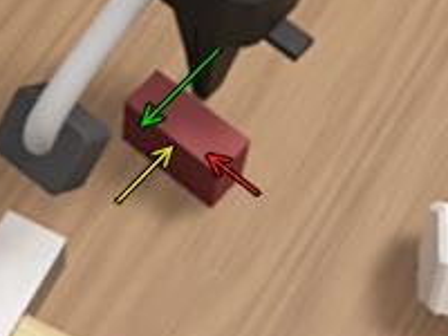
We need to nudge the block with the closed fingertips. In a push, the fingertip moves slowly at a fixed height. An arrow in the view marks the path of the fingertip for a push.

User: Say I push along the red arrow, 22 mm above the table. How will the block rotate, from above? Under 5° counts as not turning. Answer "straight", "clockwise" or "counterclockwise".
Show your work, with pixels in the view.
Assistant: The push goes from (257, 193) to (209, 156).
In the view, it goes mostly left.
The center of mass is at (184, 139).
The push's line passes through the center of mass.
Pushing left, through the center of mass, slides it with almost no turn.
Answer: straight
